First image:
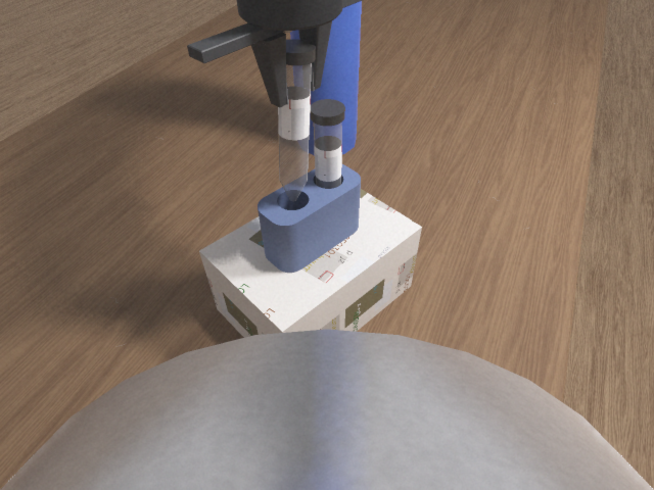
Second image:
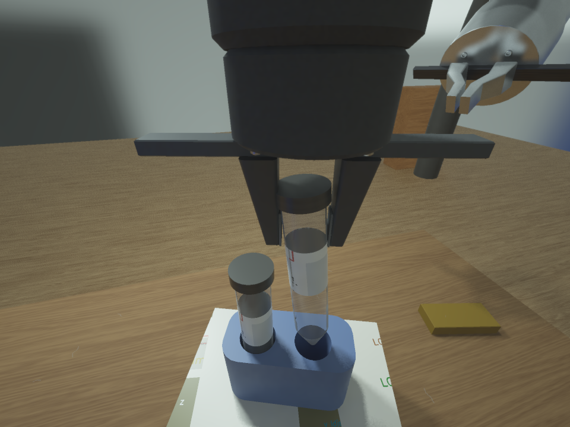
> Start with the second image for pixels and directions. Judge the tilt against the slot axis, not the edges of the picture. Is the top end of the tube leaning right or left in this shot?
Left.
